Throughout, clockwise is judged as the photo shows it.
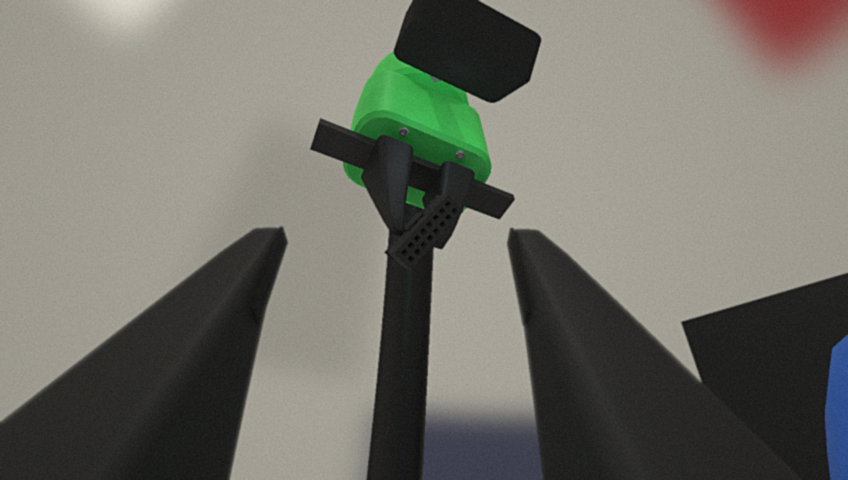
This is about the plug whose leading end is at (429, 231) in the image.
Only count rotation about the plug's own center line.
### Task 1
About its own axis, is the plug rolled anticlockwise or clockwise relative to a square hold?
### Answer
clockwise
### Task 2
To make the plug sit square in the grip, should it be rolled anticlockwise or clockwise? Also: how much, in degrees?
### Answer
anticlockwise, 26°
